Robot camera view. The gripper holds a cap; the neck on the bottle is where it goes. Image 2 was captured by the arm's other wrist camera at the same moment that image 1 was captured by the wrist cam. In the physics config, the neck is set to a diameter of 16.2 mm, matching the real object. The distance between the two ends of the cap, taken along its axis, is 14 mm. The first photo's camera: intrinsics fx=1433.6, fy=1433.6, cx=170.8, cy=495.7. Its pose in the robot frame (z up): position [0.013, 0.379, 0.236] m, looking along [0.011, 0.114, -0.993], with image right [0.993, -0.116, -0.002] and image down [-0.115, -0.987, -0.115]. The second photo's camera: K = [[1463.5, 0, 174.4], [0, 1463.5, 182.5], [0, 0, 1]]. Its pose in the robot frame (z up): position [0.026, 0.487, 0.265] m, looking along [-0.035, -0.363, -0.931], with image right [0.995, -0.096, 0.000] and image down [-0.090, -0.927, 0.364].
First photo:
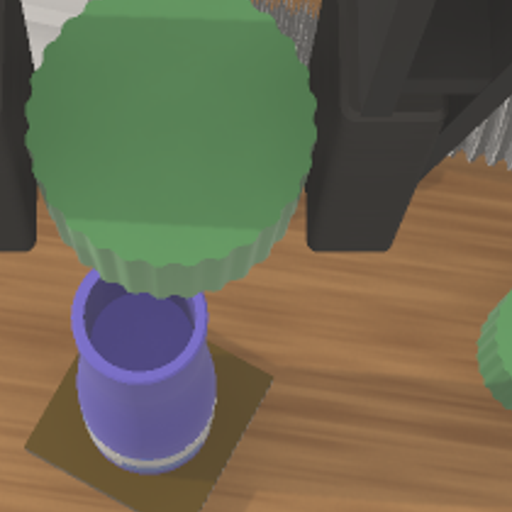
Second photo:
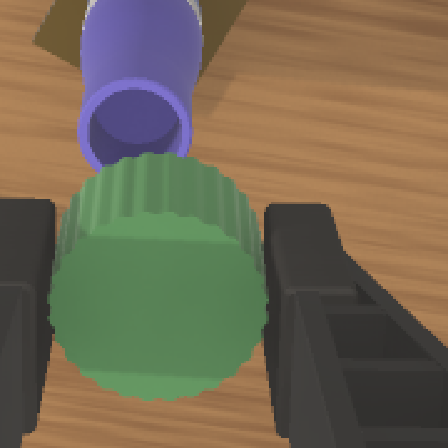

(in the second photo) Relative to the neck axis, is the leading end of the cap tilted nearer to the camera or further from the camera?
nearer

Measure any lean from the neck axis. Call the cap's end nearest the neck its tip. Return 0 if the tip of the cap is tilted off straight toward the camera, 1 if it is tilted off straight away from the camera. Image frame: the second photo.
0

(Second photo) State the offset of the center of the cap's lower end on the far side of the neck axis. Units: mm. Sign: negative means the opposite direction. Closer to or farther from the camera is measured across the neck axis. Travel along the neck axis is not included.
-2.5

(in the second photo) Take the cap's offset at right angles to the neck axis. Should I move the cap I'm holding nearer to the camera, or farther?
I should move it farther.

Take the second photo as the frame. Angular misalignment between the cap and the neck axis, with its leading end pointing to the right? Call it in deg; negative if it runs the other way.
0
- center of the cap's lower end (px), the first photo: [171, 169]
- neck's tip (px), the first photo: [139, 316]
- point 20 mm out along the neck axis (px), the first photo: [134, 270]
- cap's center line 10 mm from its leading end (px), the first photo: [171, 136]
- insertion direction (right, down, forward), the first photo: [0.00, 0.11, 0.99]
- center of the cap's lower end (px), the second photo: [159, 244]
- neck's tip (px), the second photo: [134, 133]
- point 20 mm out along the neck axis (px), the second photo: [131, 185]
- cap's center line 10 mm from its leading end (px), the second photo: [158, 289]
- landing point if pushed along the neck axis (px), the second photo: [162, 118]
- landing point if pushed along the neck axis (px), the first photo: [172, 296]
